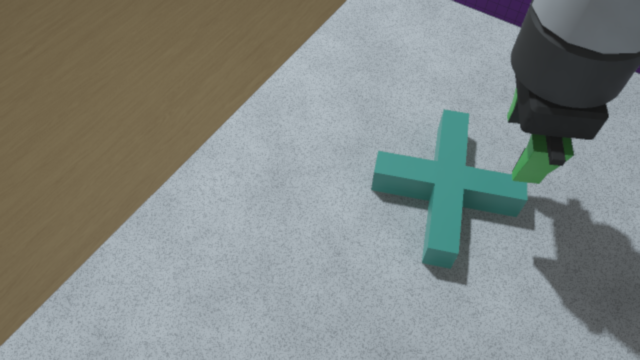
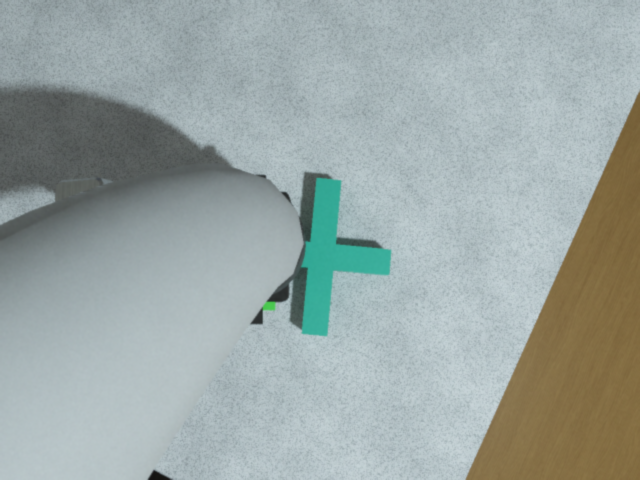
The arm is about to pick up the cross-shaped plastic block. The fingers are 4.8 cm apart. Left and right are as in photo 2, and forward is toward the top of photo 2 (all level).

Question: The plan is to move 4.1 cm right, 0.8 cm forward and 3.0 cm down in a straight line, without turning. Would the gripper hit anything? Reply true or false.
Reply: false
